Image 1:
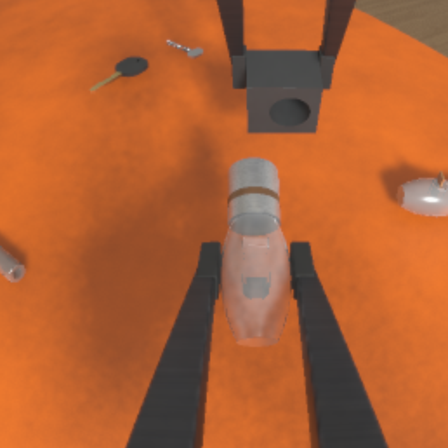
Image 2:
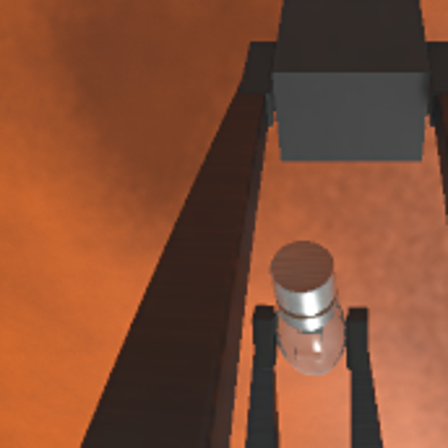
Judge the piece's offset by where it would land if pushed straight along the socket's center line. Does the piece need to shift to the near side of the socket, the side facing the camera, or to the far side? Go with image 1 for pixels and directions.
far

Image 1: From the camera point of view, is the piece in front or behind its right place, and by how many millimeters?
In front, 15 mm

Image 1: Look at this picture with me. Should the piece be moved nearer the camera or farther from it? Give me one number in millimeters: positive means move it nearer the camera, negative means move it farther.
-15 mm

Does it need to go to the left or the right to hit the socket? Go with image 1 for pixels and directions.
right

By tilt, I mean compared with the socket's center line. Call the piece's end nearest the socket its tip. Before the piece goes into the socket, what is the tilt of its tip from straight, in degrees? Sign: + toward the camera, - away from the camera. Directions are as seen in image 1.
+3°

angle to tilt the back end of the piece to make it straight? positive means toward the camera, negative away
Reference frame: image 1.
+3°
